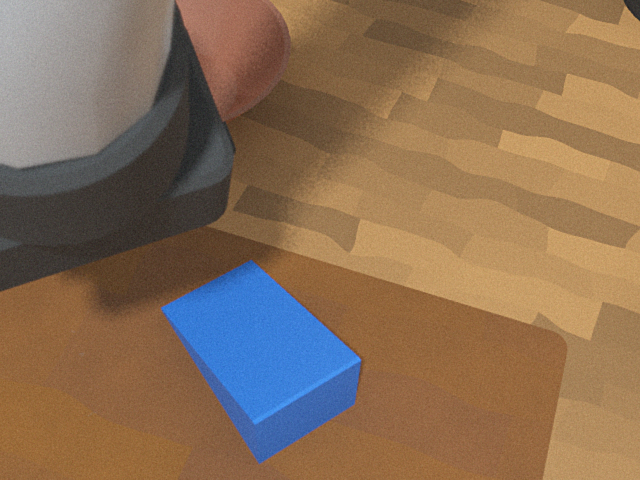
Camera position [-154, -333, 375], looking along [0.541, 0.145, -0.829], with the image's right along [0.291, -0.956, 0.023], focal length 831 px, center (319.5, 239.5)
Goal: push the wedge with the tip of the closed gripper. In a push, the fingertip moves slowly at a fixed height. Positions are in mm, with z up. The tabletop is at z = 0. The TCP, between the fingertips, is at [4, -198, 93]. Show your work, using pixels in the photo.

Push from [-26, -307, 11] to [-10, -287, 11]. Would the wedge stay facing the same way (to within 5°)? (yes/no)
Center of mass: [269, 363]
Path: [327, 453] to [296, 408]
The line of the push goes through the center of mass.
That leaves almost no lever to turn it.
Answer: yes
